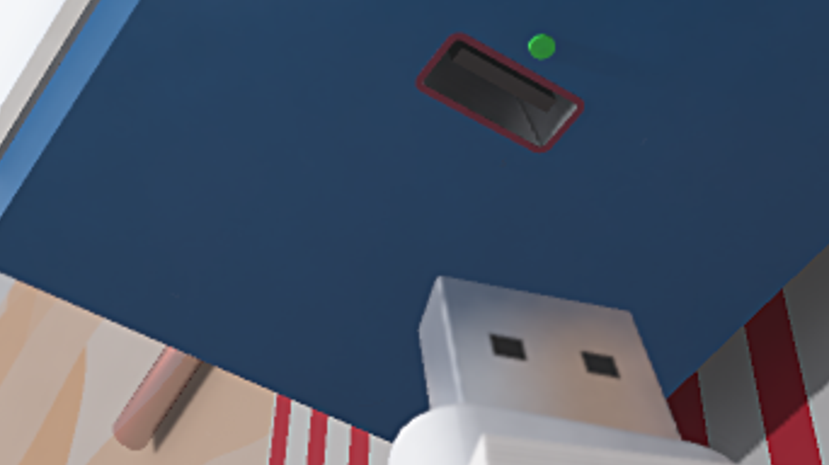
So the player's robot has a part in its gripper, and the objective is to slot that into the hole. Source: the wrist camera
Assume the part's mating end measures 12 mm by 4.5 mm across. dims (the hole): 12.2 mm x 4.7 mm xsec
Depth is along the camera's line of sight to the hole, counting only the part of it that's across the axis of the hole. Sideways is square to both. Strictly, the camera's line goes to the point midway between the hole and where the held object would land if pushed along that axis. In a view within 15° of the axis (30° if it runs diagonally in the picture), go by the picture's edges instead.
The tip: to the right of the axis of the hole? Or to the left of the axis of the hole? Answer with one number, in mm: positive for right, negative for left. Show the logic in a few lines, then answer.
Tip at (523, 320), hole at (500, 94)
Gap along the axis ≈ 26.3 mm
Pushed straight in, it lands at (441, 95)
Its miss has a component of 55.1 px left
Scale that way ≈ 12.76 px/mm
Offset = 55.1 / 12.76 = 4.3 mm
So: -4.3
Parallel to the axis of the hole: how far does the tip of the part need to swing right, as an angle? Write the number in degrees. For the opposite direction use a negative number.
-3
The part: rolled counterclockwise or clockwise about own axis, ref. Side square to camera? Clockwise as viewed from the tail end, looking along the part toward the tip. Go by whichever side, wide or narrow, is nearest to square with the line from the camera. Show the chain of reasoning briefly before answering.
Across its tip, its midline runs from (426, 302) to (619, 338)
Square to the camera, that would run from (426, 341) to (623, 298)
So it's rolled about 29° clockwise
So: Clockwise
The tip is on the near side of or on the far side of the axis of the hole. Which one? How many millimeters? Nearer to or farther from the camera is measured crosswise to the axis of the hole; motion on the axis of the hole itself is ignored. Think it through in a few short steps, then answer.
Tip at (523, 320), hole at (500, 94)
Gap along the axis ≈ 26.3 mm
Pushed straight in, it lands at (441, 95)
Its miss has a component of 20.6 px to the near side
Scale that way ≈ 10.51 px/mm
Offset = 20.6 / 10.51 = 2.0 mm
So: 2.0 mm to the near side
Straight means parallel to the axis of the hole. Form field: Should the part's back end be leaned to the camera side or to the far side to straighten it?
The back end should be leaned 4° to the far side.
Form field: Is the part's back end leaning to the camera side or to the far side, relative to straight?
The back end leans 4° to the camera side.
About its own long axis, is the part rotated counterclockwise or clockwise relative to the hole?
Counterclockwise
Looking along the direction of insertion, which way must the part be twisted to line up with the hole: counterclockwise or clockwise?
clockwise
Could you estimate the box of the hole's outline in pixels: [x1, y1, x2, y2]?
[420, 37, 579, 148]
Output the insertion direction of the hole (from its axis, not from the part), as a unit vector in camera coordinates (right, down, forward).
[-0.03, -0.48, 0.88]
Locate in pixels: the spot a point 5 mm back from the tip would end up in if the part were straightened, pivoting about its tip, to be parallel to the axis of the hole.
(545, 380)
